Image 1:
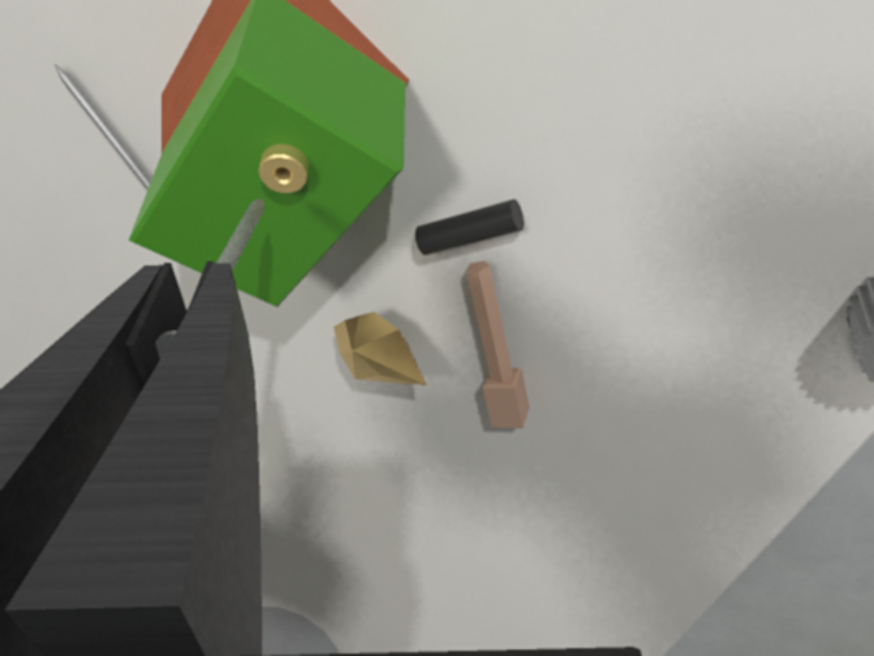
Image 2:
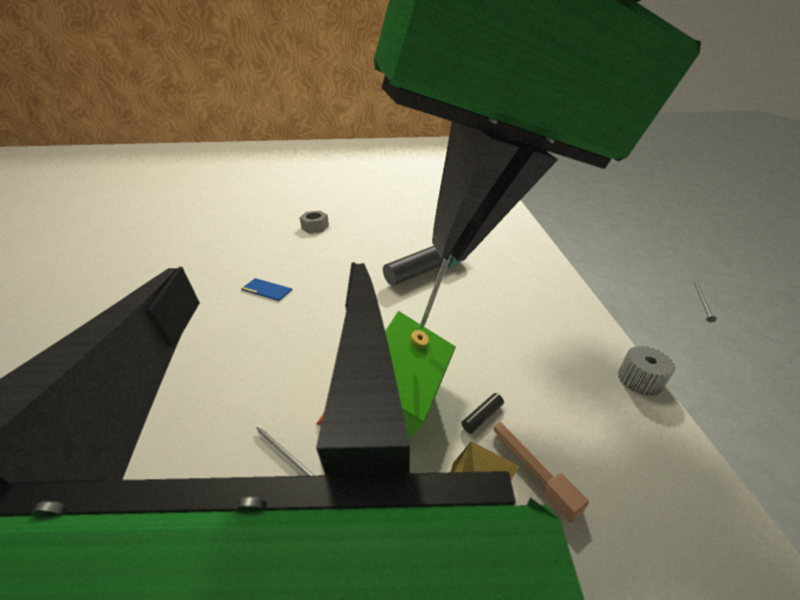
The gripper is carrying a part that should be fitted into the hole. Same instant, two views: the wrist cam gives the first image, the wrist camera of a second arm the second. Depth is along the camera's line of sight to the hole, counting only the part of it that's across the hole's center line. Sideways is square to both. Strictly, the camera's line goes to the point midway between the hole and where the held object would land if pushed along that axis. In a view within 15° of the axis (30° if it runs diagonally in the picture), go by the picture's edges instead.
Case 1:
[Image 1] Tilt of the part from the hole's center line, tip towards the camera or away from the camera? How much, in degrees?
Away, 17°

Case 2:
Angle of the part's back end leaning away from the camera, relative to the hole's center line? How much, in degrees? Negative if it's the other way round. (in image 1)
-17

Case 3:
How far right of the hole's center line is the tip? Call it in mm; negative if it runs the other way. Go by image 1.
-4

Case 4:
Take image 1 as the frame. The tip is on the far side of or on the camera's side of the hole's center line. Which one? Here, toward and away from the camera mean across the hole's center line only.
Far side

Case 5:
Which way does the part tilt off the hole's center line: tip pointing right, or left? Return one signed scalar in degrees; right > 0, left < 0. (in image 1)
6

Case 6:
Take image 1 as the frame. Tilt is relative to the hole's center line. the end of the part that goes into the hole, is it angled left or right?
right
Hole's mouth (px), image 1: (282, 175)
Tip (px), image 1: (261, 199)
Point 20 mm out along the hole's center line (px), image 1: (272, 228)
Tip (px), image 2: (420, 329)
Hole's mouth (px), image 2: (420, 337)
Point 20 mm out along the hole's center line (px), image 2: (433, 319)
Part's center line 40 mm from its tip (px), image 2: (440, 275)
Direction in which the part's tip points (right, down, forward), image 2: [-0.28, 0.85, 0.45]
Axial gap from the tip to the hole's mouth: 9 mm
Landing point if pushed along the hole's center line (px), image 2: (415, 337)
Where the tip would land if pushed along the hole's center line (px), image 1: (266, 176)
